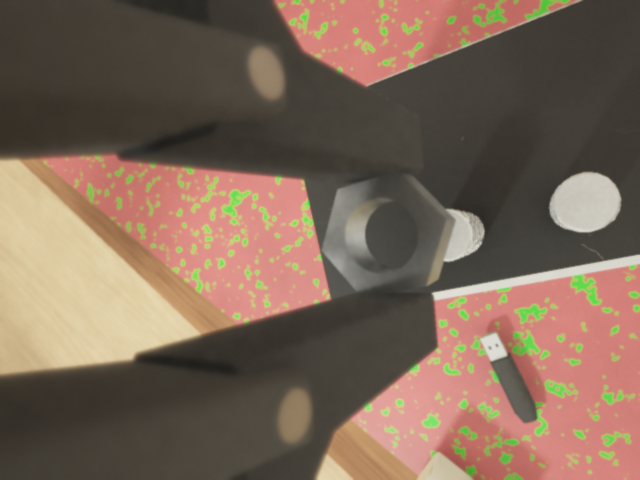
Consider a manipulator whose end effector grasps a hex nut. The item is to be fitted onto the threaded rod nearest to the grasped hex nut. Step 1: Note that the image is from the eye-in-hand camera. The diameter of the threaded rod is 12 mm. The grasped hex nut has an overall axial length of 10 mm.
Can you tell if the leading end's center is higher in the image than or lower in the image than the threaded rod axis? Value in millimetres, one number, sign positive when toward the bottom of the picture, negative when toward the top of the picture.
-0.6
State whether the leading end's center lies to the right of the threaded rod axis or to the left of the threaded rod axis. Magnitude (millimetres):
left, 5.2 mm
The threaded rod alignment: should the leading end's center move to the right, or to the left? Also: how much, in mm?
right, 5.2 mm
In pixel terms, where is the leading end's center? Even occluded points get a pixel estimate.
[396, 234]
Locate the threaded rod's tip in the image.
[445, 235]
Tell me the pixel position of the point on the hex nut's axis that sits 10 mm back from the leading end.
[380, 235]
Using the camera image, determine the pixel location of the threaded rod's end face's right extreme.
[472, 235]
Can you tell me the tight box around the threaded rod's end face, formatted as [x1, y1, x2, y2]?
[419, 209, 471, 261]
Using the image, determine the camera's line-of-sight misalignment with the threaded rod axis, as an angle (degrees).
10°
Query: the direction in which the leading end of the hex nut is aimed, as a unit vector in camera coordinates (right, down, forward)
[0.42, -0.03, 0.91]
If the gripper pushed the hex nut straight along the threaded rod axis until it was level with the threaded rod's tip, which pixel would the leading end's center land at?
[421, 232]
